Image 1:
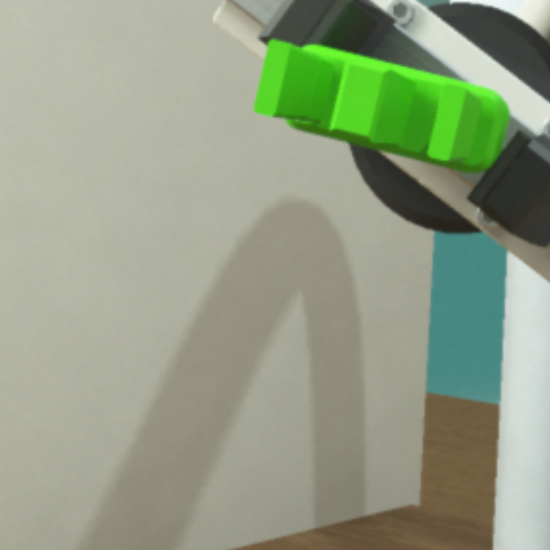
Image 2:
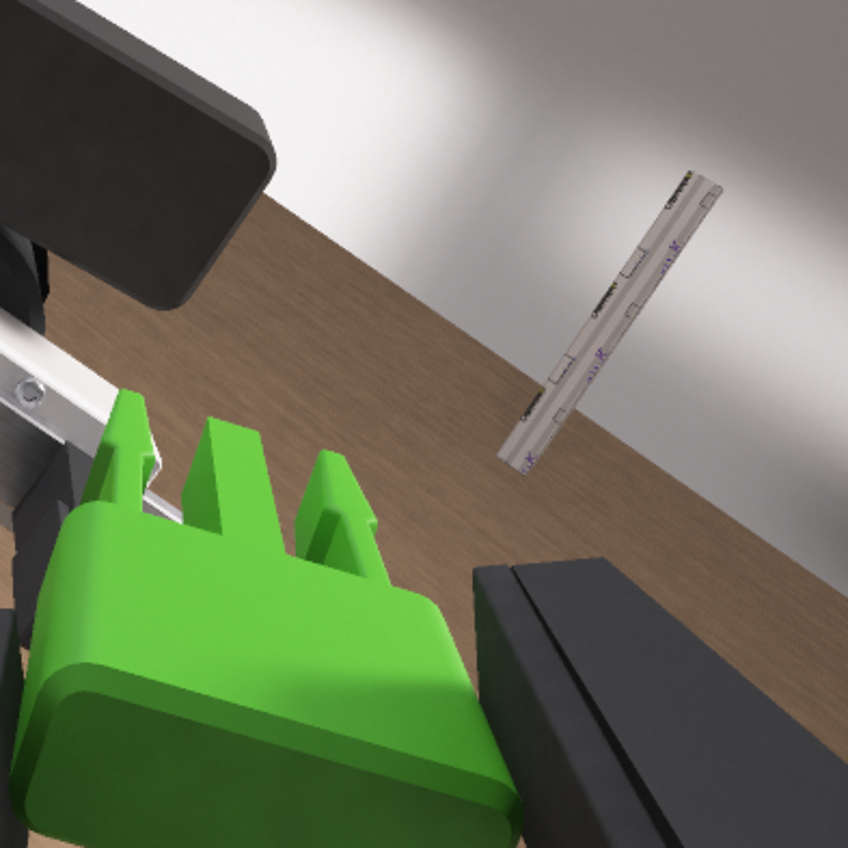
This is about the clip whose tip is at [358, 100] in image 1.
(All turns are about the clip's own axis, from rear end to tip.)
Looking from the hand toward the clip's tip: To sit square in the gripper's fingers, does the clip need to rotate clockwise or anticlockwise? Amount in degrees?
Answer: Anticlockwise, 23.3 degrees
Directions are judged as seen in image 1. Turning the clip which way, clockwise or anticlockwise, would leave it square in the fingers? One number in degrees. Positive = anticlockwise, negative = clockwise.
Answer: -23.3
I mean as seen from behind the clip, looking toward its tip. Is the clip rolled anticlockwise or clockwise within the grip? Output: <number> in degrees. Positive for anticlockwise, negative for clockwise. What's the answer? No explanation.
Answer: -23.3
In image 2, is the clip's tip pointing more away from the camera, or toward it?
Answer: Away
